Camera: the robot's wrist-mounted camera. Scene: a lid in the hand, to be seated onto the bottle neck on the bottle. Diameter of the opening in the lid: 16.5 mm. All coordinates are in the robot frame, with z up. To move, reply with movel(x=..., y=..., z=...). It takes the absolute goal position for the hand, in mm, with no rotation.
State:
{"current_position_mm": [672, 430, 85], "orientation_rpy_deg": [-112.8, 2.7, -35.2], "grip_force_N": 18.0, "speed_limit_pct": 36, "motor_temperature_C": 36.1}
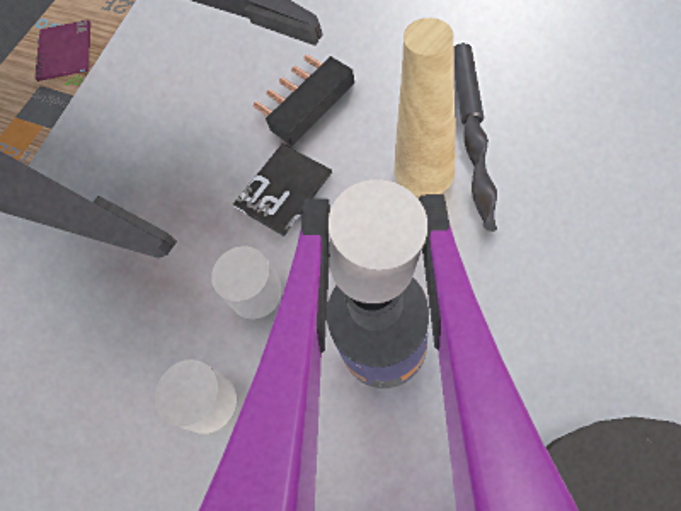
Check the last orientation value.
[-112.8, 2.7, -35.2]

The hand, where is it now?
[672, 430, 85]

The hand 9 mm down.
movel(x=672, y=430, z=76)
